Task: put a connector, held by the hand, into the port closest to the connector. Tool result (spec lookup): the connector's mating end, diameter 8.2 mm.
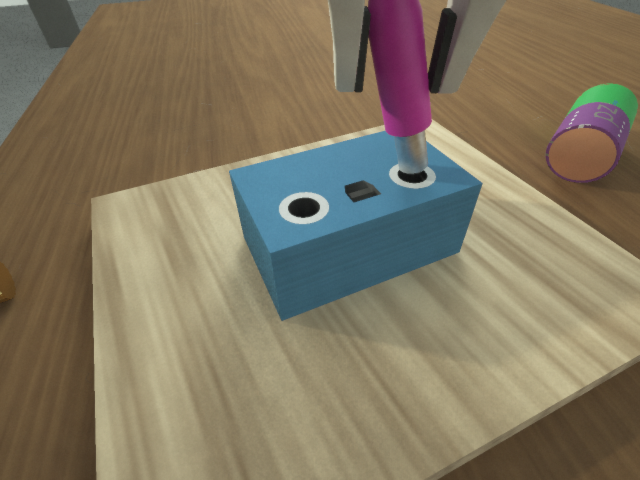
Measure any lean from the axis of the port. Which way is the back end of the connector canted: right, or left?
It's canted left.
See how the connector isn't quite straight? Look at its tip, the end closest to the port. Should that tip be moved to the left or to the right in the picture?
Left
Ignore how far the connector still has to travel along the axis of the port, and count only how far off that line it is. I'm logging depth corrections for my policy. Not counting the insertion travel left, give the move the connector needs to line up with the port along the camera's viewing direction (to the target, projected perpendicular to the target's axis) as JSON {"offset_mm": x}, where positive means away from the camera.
{"offset_mm": -2.0}
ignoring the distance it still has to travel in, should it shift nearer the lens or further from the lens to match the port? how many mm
nearer the lens, 2.0 mm
